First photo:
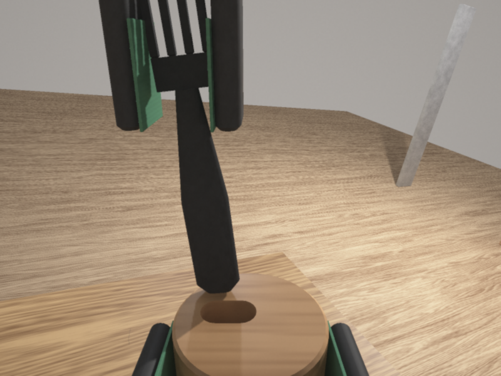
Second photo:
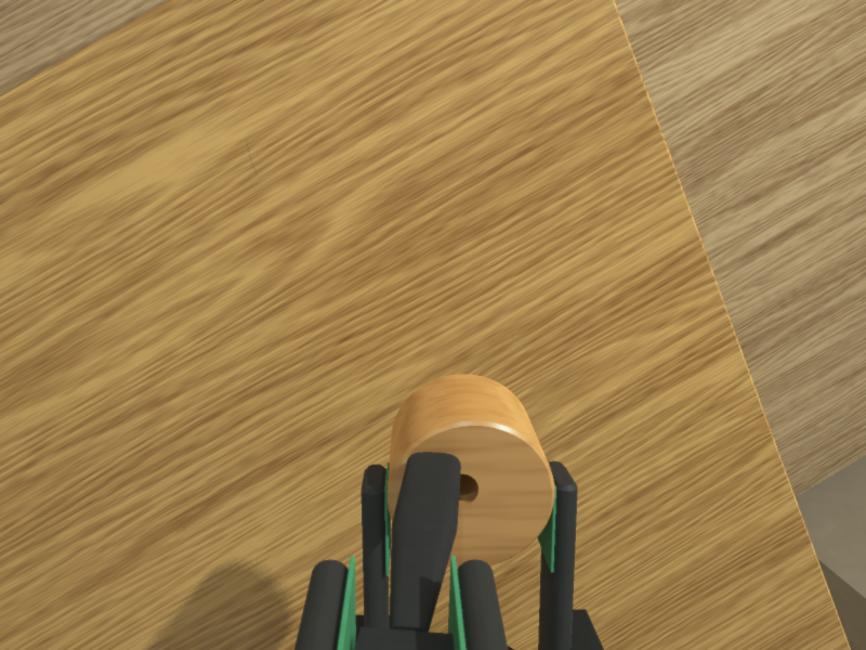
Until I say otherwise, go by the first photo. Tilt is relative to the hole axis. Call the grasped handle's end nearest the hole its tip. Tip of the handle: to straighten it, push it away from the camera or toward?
Away
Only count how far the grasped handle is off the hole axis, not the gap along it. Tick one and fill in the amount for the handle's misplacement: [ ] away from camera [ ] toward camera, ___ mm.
Away from camera, 11.6 mm
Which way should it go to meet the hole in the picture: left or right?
Right
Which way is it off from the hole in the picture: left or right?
Left
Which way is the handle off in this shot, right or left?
It's off to the left.
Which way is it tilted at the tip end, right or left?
right
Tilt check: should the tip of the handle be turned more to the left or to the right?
left
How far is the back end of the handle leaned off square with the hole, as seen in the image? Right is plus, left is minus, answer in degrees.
-6°
